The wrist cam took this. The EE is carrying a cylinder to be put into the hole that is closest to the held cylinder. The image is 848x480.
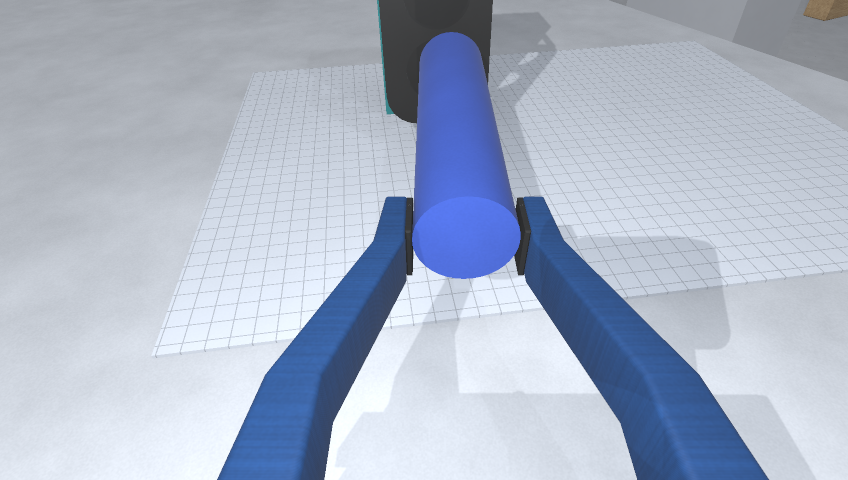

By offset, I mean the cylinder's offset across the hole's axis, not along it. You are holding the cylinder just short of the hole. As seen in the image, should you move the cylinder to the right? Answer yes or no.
No
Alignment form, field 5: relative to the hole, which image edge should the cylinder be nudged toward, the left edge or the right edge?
Left edge
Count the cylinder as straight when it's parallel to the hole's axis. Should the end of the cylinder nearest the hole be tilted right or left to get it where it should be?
left
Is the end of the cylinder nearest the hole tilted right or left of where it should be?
right
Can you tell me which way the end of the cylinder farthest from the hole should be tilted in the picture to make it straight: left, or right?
Right
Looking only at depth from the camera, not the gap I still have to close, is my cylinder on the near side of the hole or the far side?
It's on the near side.
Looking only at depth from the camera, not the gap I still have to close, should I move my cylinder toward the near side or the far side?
Toward the far side.
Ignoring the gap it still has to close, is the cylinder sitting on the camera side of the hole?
Yes
